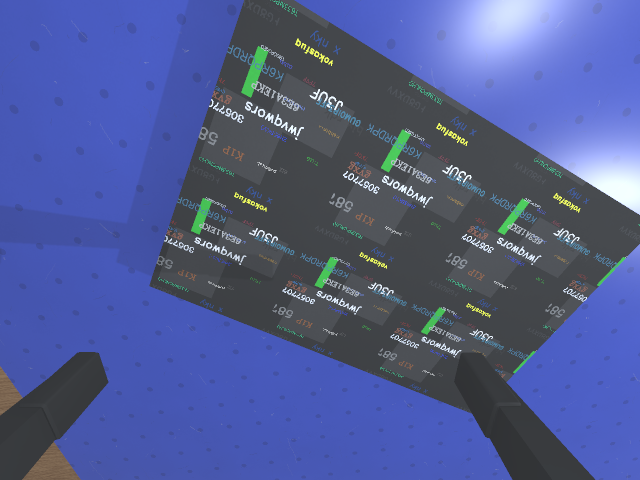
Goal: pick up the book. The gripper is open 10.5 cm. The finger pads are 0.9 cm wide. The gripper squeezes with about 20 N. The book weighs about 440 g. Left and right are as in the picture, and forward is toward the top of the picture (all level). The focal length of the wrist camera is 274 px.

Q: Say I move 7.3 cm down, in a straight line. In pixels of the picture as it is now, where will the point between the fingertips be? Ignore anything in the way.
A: (298, 264)

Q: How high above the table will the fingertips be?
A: 0.1 cm

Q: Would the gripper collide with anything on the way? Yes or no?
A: Yes
